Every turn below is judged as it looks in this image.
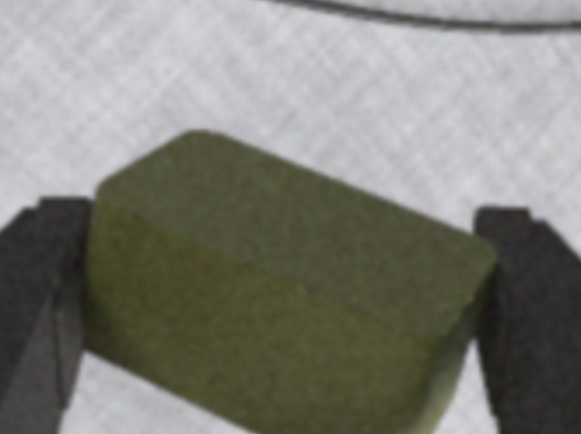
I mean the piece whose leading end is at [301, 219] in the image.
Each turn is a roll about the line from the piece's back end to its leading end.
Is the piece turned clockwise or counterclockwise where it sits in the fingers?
Clockwise

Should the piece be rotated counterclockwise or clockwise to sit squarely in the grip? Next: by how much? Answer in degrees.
26 degrees counterclockwise
